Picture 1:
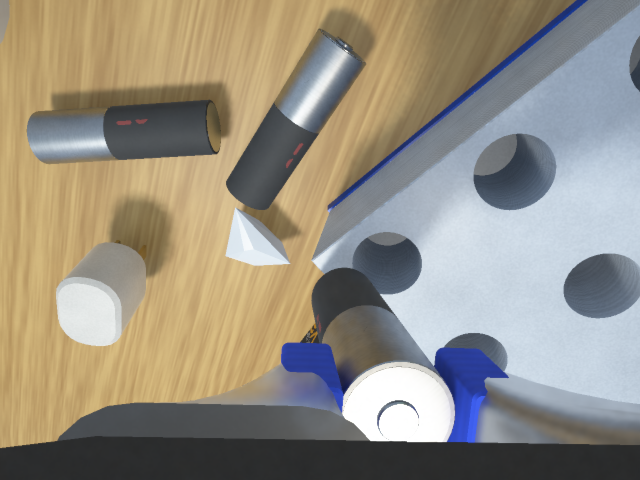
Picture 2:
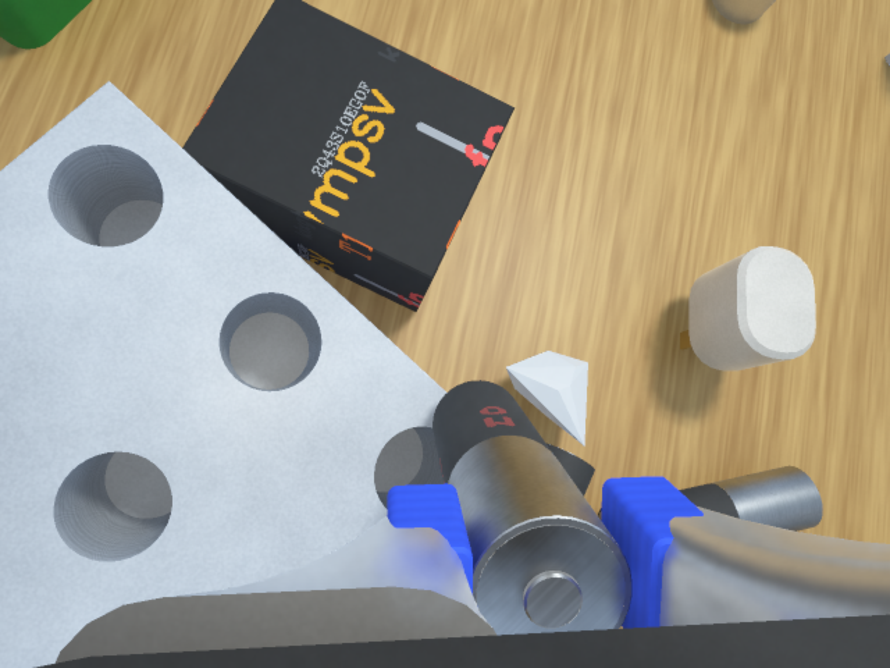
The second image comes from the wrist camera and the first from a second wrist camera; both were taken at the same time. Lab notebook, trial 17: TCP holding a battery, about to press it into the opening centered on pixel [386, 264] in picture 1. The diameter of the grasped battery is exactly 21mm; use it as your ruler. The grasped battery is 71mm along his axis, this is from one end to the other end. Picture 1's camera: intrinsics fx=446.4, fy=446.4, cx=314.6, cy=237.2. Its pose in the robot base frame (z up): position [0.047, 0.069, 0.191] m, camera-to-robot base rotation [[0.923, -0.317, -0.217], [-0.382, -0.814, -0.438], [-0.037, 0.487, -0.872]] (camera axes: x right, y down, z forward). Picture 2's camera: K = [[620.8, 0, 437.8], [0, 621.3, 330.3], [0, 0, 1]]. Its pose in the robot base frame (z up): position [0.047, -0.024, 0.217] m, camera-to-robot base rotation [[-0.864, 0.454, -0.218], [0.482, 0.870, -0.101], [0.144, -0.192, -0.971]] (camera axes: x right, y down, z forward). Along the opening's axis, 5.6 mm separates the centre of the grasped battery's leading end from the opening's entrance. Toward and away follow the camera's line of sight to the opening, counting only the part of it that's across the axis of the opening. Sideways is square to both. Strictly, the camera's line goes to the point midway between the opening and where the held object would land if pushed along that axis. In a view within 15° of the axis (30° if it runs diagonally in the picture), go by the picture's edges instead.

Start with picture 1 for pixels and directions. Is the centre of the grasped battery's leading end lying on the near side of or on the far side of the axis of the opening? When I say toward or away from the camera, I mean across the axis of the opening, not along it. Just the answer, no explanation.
far side

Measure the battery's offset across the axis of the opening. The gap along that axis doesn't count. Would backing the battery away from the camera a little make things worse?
Yes

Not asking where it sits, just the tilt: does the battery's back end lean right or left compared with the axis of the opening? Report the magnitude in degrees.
right, 12 degrees

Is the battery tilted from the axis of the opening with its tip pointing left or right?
left

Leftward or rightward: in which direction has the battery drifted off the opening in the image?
Leftward

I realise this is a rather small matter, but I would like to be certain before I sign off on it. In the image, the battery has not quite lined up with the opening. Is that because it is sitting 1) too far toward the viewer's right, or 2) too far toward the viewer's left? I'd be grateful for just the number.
2

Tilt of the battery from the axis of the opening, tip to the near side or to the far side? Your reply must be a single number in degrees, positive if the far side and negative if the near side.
+14

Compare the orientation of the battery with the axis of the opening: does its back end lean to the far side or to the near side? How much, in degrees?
near side, 14 degrees
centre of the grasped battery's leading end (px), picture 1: (343, 298)
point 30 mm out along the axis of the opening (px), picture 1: (386, 312)
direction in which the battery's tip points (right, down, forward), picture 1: [-0.07, -0.16, 0.98]
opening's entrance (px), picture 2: (420, 474)
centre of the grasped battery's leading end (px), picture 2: (476, 423)
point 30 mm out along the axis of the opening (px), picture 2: (458, 496)
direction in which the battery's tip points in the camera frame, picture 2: [-0.07, -0.16, 0.98]
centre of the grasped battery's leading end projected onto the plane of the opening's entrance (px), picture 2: (469, 421)
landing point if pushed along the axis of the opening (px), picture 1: (344, 290)

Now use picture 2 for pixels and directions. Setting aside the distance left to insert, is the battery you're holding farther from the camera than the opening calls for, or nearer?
Farther
